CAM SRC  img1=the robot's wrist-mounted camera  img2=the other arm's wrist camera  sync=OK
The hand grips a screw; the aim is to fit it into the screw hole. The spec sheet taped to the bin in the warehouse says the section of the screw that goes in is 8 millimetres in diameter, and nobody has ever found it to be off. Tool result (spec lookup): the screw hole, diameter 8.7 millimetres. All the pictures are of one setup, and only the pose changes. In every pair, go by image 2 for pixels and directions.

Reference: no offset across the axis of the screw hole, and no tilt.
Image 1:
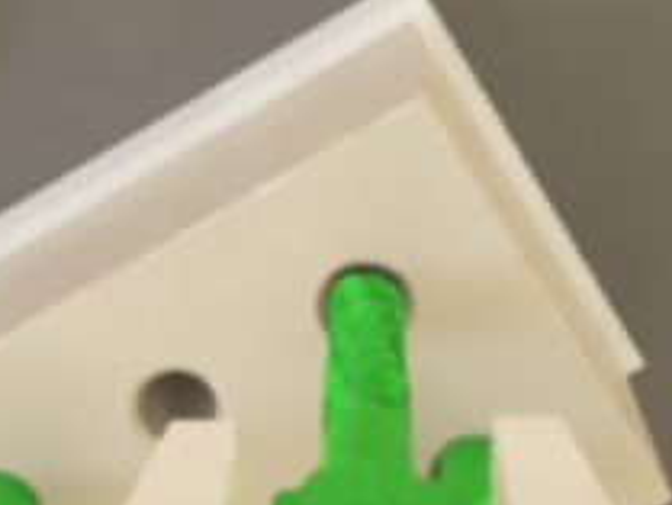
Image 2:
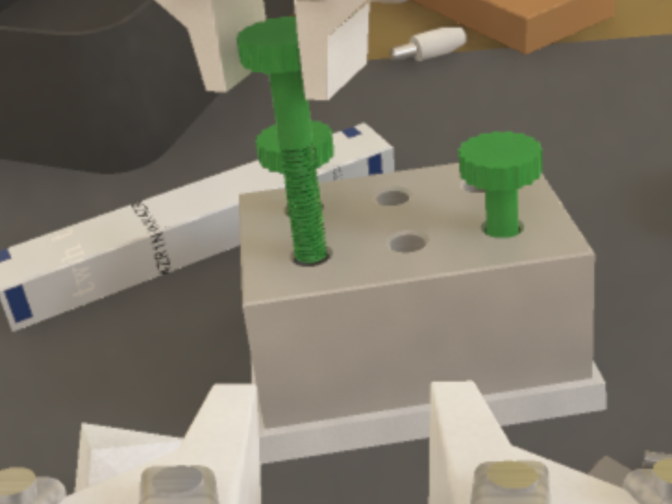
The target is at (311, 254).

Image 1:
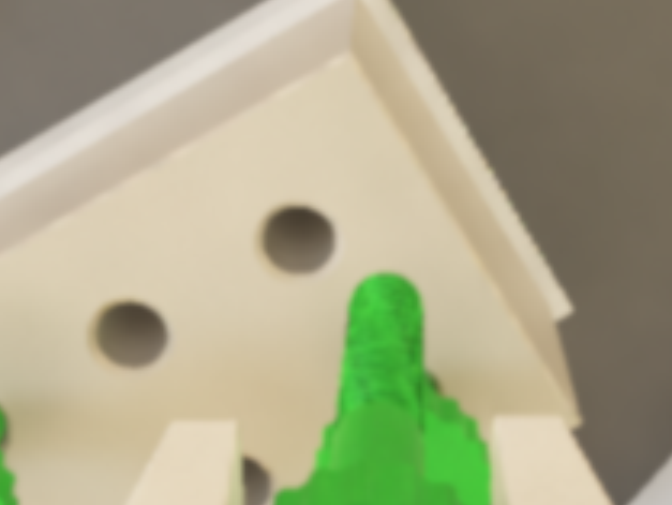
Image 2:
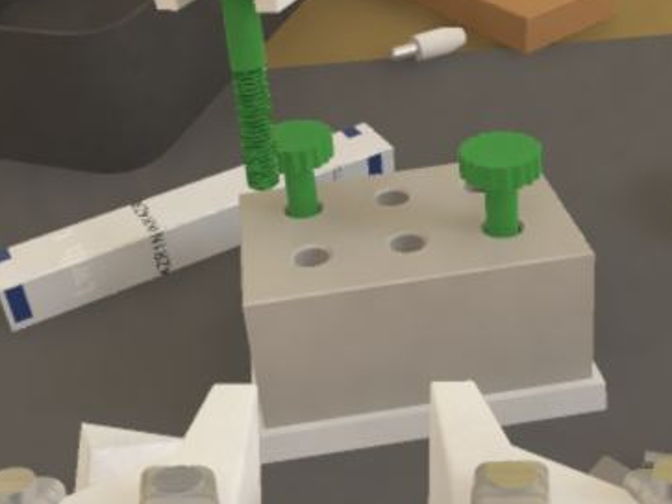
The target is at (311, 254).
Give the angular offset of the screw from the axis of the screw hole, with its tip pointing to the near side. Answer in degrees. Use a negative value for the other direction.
-0.6
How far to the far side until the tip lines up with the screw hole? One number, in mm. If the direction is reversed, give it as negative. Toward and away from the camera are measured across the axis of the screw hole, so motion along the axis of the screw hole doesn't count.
-5
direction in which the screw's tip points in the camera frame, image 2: [0.08, 0.88, 0.46]

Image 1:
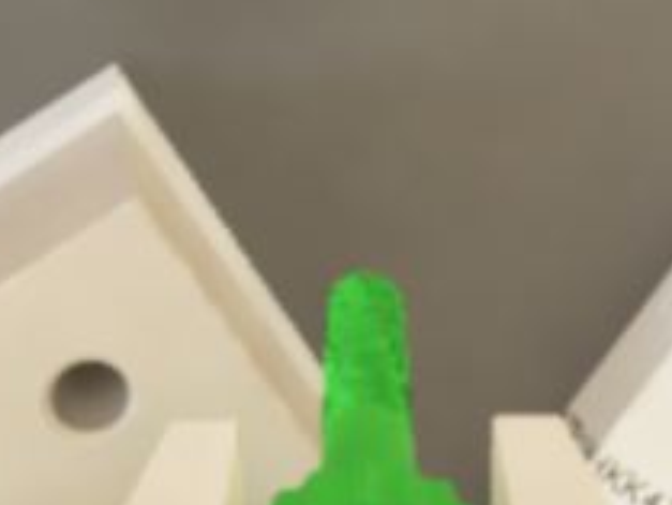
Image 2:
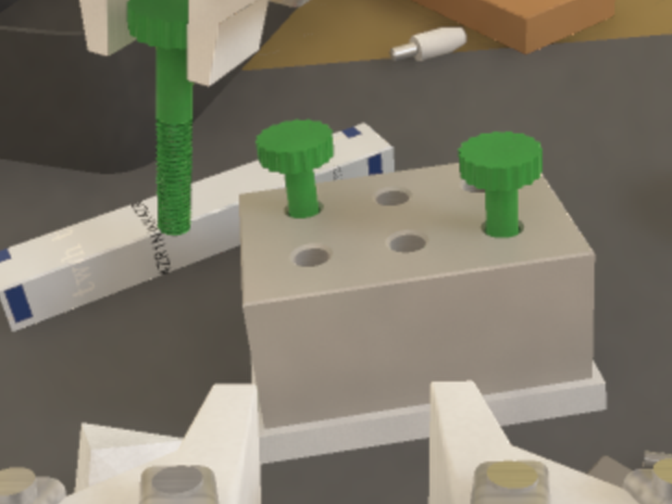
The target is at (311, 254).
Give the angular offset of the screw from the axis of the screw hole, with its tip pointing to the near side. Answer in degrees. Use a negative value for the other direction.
-6.4
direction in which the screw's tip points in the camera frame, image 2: [-0.09, 0.85, 0.52]

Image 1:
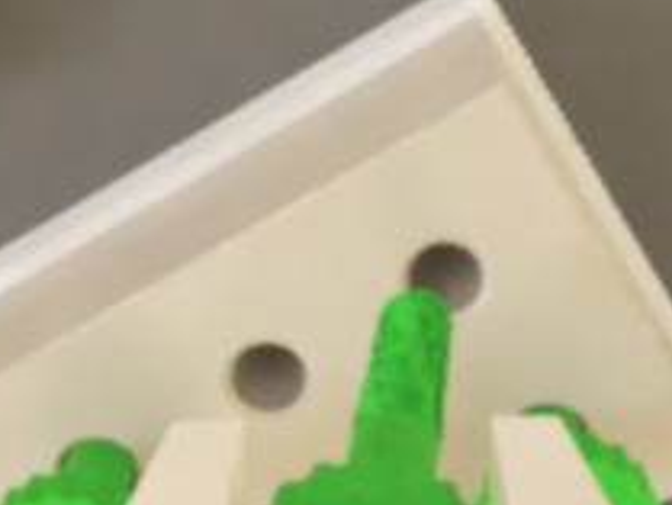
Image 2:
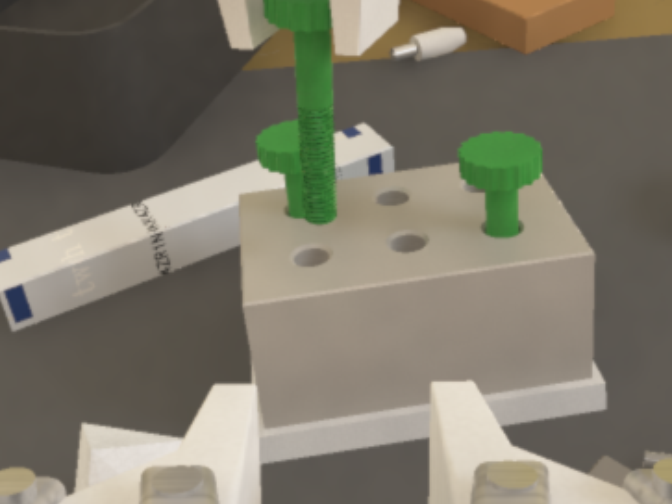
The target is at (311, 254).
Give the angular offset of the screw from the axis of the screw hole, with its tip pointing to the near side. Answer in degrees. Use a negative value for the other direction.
-4.8
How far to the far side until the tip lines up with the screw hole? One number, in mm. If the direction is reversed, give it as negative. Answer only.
2
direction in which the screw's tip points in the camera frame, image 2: [0.02, 0.85, 0.52]
